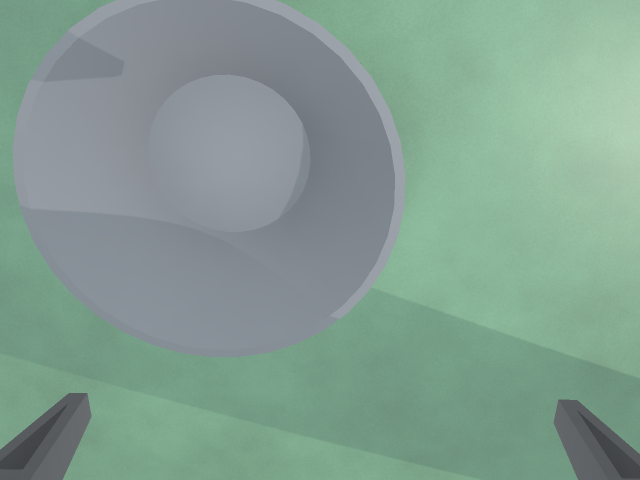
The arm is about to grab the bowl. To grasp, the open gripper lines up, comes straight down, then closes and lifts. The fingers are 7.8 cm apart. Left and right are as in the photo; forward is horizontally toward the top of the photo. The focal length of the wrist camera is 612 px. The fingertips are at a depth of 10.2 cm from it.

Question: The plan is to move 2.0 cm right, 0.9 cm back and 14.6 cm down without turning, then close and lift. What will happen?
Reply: It swings in the fingers, since they grip too far from its center of mass.

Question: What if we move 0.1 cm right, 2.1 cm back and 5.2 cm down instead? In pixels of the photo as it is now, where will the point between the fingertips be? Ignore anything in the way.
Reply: [328, 339]

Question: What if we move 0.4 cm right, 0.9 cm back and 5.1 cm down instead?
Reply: [340, 301]

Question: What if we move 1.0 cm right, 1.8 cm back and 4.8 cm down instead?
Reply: [362, 341]

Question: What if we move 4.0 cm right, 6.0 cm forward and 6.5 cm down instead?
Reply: [502, 4]

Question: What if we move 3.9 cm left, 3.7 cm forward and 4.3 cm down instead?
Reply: [136, 125]

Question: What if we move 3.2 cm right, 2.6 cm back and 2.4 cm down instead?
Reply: [466, 432]
